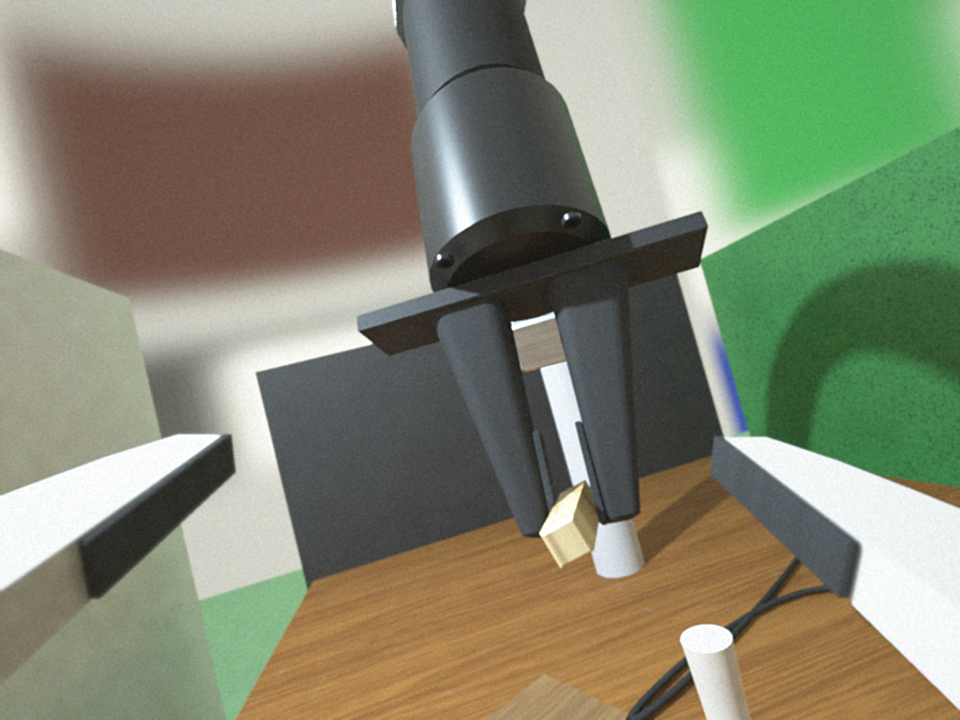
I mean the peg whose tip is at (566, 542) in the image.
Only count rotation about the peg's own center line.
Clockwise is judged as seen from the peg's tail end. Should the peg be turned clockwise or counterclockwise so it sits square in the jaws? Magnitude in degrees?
Counterclockwise, 18°
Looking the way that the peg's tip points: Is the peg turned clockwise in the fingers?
Yes
